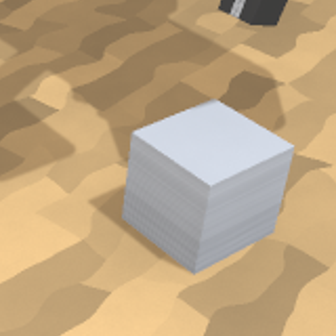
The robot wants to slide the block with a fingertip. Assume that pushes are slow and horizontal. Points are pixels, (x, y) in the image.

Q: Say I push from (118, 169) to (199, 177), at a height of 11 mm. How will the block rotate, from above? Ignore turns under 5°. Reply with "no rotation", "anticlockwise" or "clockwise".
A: clockwise
